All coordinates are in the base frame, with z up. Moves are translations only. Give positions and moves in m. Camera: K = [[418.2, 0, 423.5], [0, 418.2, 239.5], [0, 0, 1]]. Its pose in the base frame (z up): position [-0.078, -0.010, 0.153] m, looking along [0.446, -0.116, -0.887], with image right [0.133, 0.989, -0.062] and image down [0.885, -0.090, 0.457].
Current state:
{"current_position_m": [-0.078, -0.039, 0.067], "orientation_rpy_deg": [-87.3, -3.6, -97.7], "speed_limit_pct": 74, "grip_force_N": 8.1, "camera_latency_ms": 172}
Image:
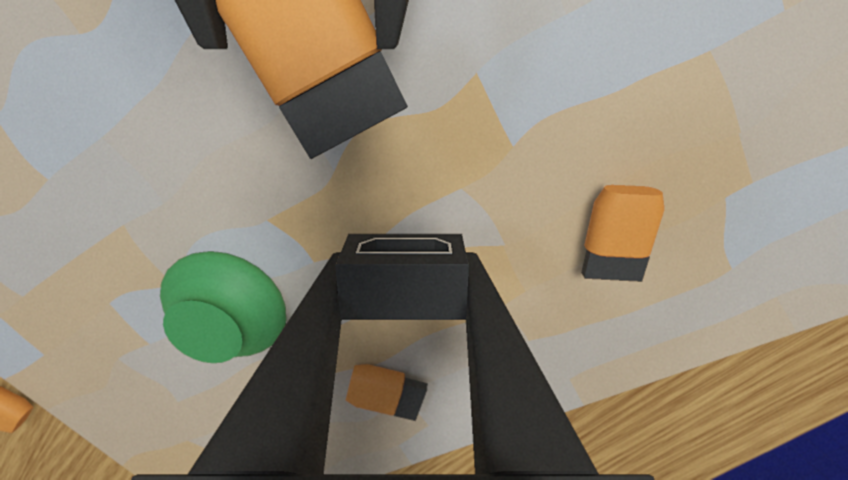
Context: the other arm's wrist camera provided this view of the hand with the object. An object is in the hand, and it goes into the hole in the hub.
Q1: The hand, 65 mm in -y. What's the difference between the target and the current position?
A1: [0.000, -0.065, 0.000]
